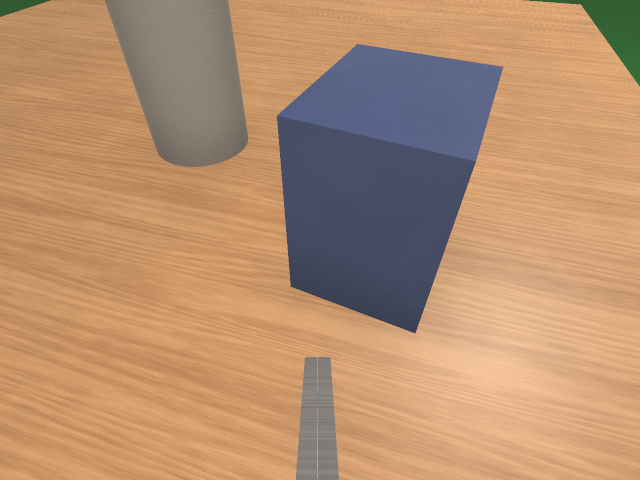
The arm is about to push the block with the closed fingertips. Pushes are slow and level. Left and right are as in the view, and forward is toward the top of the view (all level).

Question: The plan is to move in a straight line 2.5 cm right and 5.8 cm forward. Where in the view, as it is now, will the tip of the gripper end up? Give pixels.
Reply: [366, 261]

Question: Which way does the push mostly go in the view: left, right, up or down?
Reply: up

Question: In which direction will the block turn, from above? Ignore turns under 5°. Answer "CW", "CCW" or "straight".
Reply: straight
